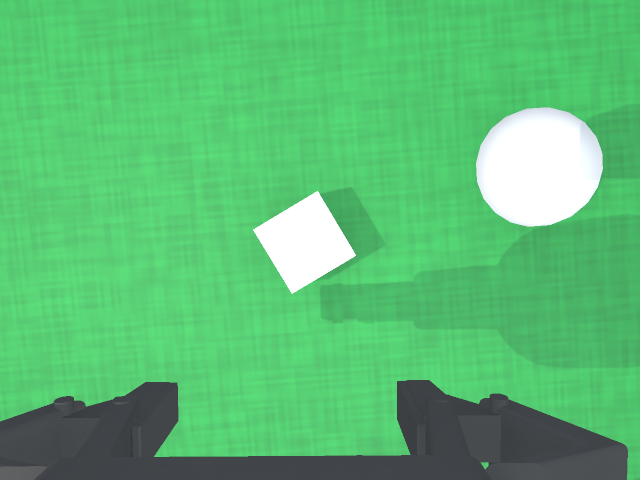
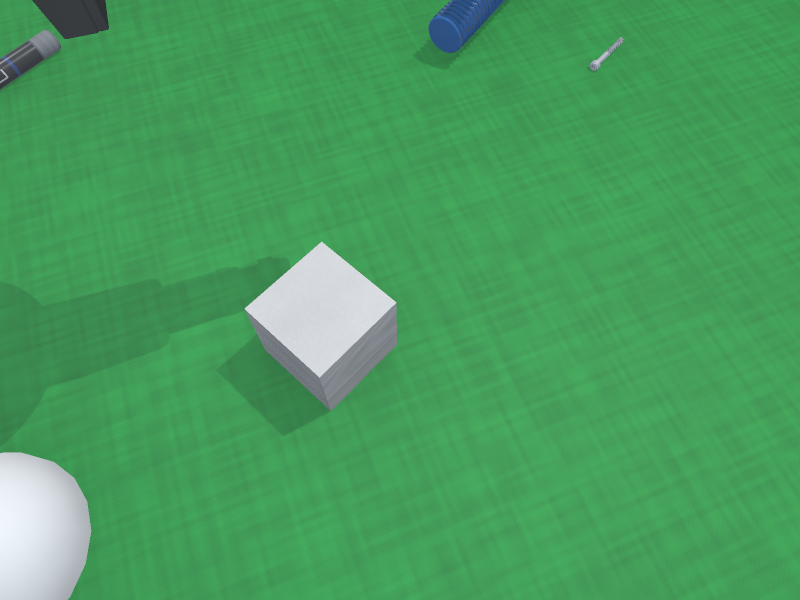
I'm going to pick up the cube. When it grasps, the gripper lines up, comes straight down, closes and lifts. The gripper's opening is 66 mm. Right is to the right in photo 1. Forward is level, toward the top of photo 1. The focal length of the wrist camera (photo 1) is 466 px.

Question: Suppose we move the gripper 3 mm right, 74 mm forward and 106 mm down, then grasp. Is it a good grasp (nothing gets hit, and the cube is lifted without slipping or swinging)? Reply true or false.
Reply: false

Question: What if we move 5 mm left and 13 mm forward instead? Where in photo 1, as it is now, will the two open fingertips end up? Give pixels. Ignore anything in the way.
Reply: (160, 358) and (379, 356)

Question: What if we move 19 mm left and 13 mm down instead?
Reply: (131, 386) and (332, 384)
